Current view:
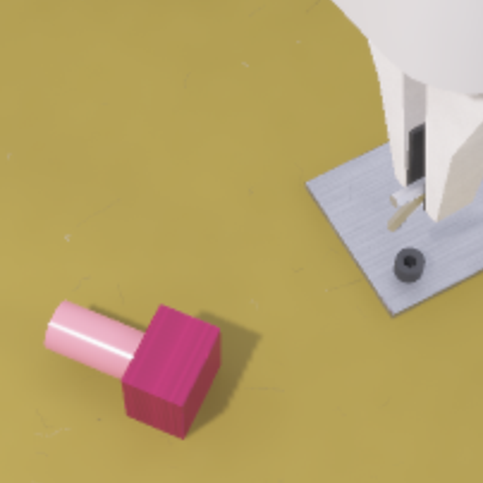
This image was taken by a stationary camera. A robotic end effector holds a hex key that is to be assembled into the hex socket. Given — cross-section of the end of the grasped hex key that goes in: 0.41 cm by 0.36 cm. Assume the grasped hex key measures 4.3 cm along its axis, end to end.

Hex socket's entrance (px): [410, 260]
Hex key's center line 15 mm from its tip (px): [408, 209]
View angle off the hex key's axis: 25°
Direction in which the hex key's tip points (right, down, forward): [-0.17, 0.25, 0.95]
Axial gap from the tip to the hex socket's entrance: 22.4 mm
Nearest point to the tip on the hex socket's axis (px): [418, 225]
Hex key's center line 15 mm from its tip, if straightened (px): [397, 201]
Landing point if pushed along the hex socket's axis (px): [385, 261]

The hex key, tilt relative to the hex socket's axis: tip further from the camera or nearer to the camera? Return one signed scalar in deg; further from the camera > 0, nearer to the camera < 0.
+7

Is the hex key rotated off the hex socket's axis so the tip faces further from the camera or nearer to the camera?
Further

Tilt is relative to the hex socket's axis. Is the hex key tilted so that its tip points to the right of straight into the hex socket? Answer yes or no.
no

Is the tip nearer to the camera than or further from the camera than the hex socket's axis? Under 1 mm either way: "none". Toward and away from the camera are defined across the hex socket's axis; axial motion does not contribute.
Nearer

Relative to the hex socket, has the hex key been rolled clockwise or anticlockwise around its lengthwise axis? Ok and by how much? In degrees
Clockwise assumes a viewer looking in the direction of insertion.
Can't tell exactly from this view: somewhere between 37° clockwise and 9° anticlockwise. I'd look again from closer, or from another side.
